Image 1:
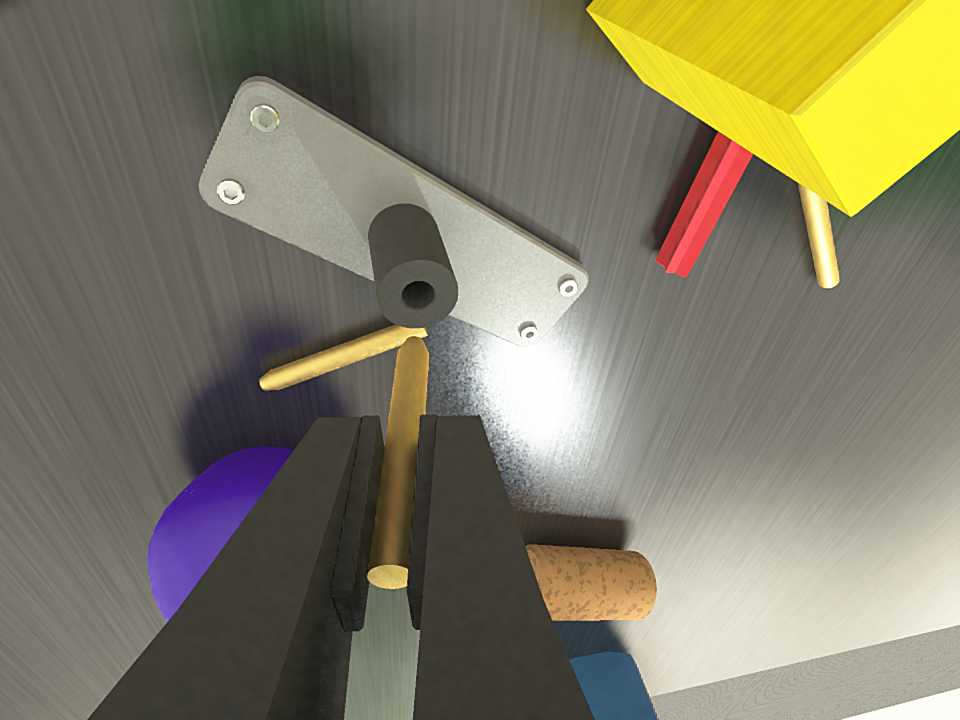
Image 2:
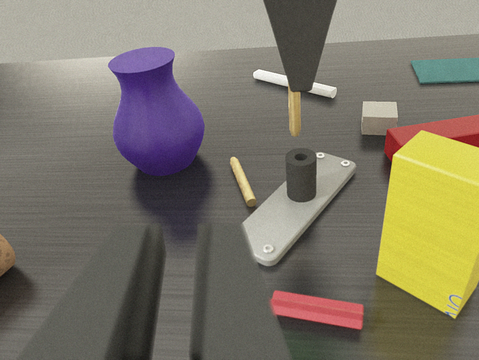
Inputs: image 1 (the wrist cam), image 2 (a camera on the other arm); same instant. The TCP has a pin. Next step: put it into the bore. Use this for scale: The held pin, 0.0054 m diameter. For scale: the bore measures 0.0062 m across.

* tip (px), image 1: x=414, y=343
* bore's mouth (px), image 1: x=418, y=295
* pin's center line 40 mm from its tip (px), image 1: x=393, y=552
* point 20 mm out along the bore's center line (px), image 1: x=435, y=365
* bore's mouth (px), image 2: x=300, y=156
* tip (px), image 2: x=295, y=135
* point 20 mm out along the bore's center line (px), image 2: x=300, y=120
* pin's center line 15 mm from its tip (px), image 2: x=294, y=104
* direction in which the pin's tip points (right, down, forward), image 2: [0.08, 0.89, 0.44]
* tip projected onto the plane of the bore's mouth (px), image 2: x=295, y=154
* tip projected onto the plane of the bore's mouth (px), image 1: x=406, y=307
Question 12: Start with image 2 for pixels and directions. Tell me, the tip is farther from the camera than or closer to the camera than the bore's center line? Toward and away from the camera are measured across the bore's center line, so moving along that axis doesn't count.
farther
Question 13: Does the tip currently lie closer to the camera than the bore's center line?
no
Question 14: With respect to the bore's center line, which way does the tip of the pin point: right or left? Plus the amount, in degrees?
0°
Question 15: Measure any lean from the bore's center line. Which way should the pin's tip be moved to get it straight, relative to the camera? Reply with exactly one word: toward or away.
away
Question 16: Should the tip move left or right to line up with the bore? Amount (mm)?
right, 2.5 mm
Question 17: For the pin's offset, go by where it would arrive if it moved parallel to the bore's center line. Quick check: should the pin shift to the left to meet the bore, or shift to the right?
It should shift to the right.
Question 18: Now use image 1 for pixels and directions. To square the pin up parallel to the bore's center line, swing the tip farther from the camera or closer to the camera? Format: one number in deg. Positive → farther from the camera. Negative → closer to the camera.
-2
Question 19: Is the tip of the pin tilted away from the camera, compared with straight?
Yes
